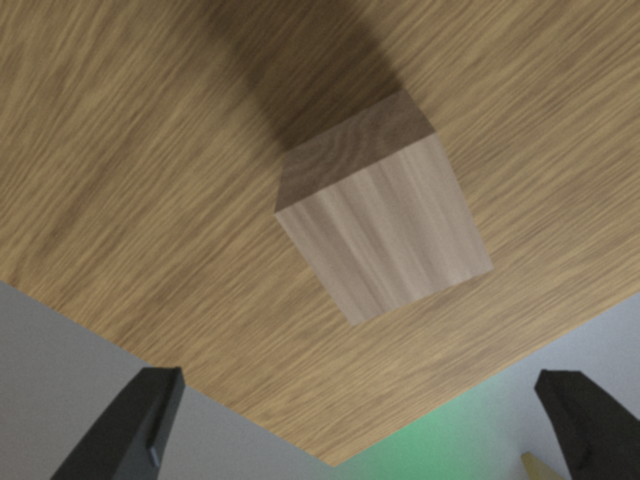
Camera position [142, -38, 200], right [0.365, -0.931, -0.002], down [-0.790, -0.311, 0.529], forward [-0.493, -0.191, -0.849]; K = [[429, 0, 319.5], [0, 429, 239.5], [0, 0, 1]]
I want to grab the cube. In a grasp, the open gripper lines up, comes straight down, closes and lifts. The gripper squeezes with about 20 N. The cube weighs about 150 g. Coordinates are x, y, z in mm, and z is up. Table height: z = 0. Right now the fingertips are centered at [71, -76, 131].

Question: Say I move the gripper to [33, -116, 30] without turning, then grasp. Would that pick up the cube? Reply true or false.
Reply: false

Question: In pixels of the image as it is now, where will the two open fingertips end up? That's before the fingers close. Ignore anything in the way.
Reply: [303, 280] and [470, 281]

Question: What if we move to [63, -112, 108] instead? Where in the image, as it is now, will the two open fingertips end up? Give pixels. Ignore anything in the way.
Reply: [314, 361] and [585, 363]

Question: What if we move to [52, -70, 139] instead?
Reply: [132, 446] and [480, 448]

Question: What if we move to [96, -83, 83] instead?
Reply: [267, 203] and [539, 205]

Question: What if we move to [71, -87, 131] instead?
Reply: [228, 386] and [573, 389]

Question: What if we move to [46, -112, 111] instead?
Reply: [297, 404] and [557, 406]

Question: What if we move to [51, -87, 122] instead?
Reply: [214, 403] and [510, 405]

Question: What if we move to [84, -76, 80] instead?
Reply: [236, 221] and [494, 223]
